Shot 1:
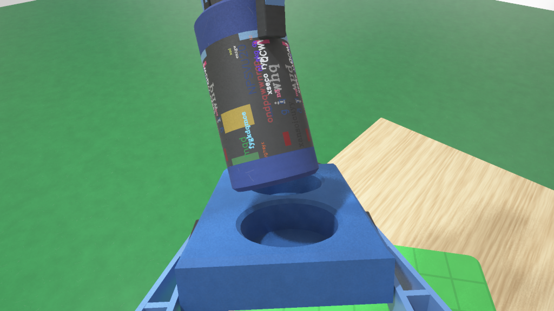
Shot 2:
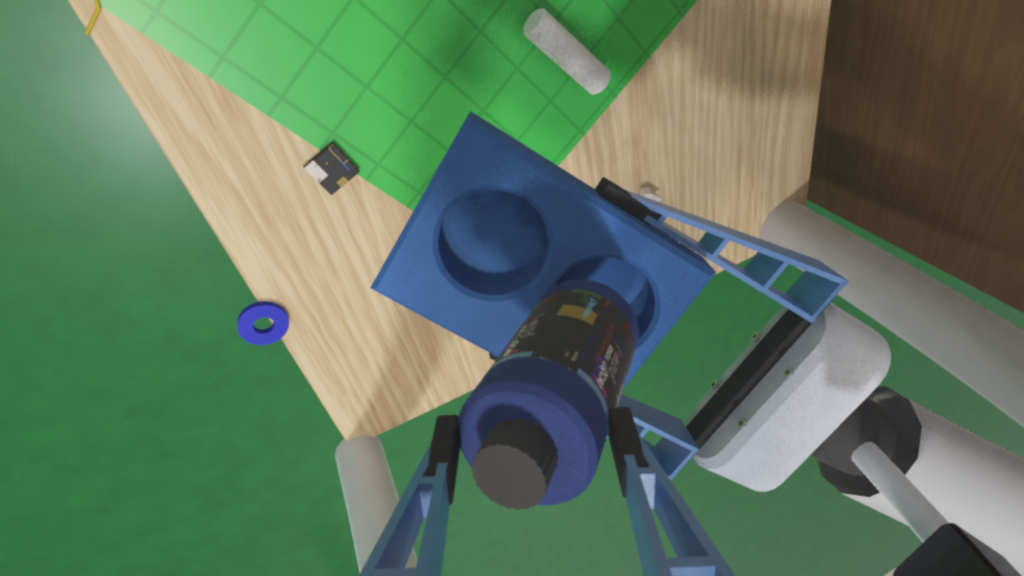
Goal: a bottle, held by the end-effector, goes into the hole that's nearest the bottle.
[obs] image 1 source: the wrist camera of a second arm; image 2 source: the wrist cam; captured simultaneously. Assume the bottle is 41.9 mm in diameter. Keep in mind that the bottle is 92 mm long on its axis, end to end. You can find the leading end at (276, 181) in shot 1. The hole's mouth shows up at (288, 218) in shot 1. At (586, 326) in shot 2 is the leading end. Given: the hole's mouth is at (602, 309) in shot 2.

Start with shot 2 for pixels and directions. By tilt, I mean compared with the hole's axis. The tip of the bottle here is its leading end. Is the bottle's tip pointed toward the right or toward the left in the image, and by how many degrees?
Toward the right, 18°
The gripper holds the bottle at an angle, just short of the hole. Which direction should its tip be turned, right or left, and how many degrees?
Left, 18 degrees
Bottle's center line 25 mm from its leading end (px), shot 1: (264, 130)
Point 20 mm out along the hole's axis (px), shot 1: (287, 178)
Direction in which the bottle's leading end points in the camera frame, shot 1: [0.23, 0.97, -0.02]
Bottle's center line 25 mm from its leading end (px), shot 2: (570, 356)
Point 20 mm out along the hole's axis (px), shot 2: (609, 330)
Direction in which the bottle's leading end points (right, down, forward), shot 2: [0.33, -0.37, 0.87]
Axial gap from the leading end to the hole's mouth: 16 mm
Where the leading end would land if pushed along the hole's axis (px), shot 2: (581, 310)
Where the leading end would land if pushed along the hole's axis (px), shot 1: (278, 212)
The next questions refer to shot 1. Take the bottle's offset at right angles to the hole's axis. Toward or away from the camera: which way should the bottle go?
Toward the camera
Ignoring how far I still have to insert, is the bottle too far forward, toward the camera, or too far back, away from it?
It's too far back.
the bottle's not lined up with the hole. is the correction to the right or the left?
to the right
